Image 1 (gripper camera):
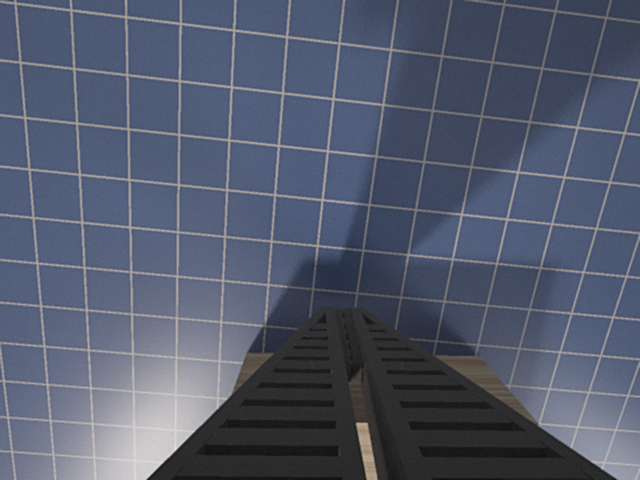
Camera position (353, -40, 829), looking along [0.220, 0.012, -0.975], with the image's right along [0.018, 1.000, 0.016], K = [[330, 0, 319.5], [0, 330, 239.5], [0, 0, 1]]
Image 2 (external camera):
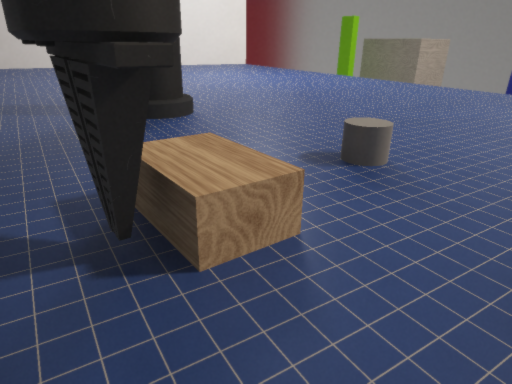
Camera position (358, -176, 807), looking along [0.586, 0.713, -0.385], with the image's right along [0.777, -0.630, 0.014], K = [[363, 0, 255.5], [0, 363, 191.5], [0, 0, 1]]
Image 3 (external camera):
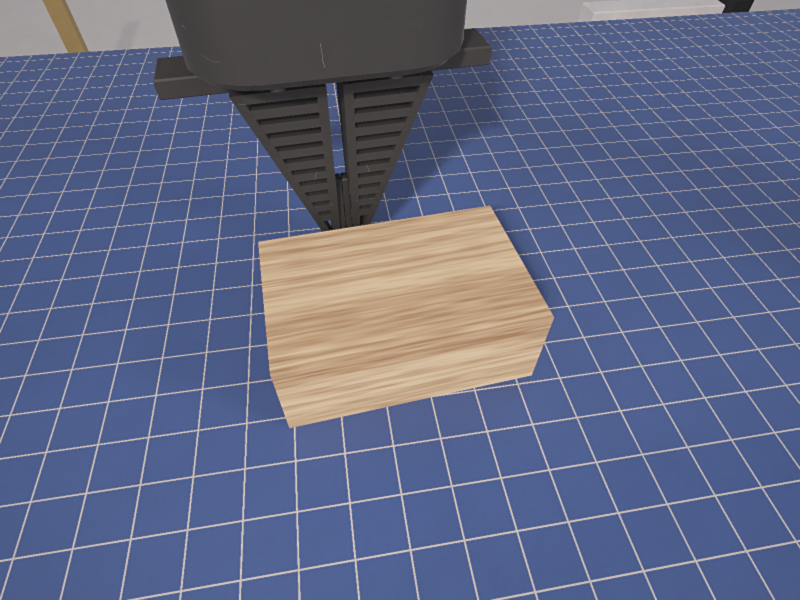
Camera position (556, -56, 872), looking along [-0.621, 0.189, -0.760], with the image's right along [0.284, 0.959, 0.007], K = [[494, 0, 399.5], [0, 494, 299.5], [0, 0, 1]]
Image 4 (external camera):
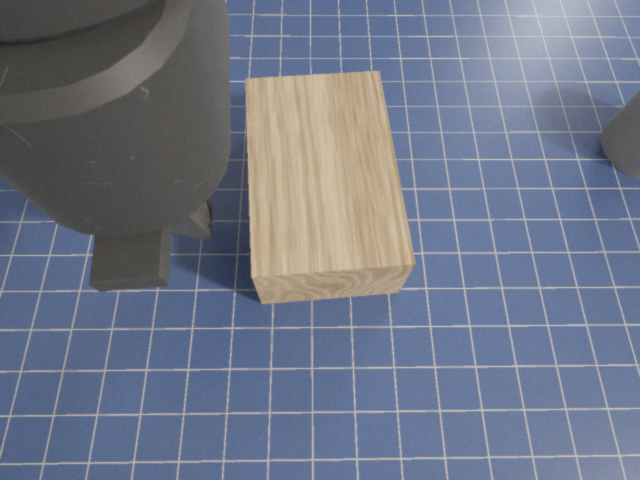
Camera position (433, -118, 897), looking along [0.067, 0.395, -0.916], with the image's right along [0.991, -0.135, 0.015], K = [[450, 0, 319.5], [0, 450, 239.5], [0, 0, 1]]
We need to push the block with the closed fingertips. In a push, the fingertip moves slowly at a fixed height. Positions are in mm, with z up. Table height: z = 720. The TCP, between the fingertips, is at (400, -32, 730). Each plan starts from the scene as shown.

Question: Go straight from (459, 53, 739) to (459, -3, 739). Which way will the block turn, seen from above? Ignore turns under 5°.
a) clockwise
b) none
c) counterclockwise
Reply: a

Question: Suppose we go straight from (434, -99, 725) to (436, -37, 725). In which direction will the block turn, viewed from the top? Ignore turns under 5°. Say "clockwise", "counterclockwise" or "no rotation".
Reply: clockwise

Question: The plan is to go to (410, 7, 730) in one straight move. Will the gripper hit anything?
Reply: No.

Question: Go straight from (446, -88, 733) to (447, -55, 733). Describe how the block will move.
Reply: It slides along with almost no turn.

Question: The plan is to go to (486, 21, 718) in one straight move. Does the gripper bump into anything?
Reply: Yes.

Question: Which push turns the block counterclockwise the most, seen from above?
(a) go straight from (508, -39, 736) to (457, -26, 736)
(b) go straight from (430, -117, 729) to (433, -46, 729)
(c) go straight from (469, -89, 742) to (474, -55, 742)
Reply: (c)

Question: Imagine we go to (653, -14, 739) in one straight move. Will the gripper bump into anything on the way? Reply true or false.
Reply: true

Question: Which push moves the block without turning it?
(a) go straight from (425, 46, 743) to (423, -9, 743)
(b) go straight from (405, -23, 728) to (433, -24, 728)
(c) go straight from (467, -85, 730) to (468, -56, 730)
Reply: (b)

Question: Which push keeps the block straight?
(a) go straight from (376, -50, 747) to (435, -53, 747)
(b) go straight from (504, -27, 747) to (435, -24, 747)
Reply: (b)
